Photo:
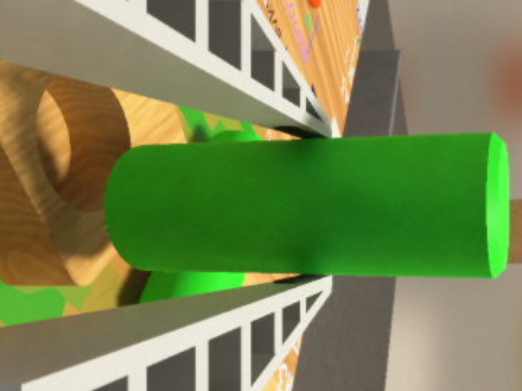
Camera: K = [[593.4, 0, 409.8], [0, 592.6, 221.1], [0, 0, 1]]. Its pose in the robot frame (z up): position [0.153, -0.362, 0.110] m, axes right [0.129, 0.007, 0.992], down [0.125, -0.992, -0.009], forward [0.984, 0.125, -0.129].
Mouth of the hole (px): [89, 141]
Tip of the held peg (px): [143, 207]
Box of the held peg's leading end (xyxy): [103, 153, 176, 262]
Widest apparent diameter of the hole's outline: 144 px
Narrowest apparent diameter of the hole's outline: 93 px
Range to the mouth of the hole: 15.8 cm
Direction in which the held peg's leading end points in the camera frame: [-0.97, 0.00, 0.24]
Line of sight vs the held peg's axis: 52.1°
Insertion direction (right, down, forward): [-0.99, 0.01, 0.13]
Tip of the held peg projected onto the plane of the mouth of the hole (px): [87, 208]
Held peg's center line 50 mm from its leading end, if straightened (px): [358, 205]
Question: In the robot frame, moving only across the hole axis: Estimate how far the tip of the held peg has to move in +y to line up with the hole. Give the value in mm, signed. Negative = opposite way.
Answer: 15.5
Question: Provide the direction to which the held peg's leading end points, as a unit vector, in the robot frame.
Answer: [0.11, 0.02, -0.99]
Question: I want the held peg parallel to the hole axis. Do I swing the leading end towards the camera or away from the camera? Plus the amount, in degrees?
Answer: Towards, 6.3°
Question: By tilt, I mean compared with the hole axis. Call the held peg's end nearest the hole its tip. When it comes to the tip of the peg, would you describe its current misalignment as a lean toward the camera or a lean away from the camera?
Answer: Away
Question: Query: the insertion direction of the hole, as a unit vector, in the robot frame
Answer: [0.00, 0.00, -1.00]
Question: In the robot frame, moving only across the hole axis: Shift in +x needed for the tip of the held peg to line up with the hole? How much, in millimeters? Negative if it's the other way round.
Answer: -1.1
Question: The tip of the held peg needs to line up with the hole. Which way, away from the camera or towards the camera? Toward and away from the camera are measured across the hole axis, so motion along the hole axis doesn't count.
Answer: Away
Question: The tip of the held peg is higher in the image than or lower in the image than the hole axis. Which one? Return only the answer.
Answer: Lower
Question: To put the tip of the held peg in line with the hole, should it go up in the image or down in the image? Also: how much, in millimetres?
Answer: Up, 15.4 mm
